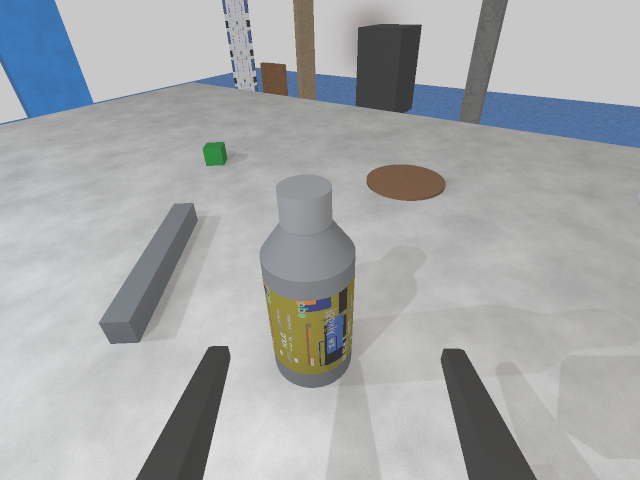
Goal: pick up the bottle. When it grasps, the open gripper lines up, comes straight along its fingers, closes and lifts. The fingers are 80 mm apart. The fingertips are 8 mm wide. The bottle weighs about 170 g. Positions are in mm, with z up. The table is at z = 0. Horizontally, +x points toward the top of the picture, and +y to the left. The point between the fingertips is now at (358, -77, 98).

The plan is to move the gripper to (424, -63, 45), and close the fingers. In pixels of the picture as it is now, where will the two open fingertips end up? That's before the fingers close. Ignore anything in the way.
(243, 318) and (372, 319)

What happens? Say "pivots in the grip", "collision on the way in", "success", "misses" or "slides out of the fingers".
success

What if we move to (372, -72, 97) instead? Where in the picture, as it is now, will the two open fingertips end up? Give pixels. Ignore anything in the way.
(223, 327) and (418, 329)

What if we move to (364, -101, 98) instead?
(293, 337) and (500, 339)
